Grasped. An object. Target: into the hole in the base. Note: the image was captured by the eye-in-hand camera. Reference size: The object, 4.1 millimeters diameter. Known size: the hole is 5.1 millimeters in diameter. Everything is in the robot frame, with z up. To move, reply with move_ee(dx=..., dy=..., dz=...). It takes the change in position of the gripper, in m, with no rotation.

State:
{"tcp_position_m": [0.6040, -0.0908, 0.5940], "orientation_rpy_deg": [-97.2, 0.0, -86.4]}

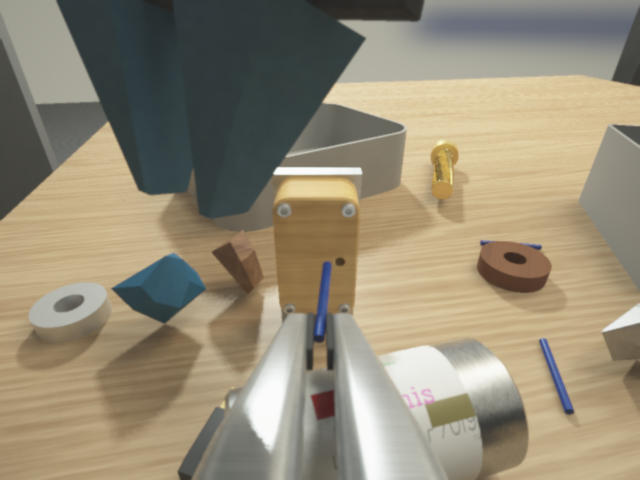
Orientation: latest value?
[-97.2, 0.0, -86.4]
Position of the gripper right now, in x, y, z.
[0.6040, -0.0908, 0.5940]
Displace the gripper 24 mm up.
move_ee(dx=0.0000, dy=0.0000, dz=0.0240)
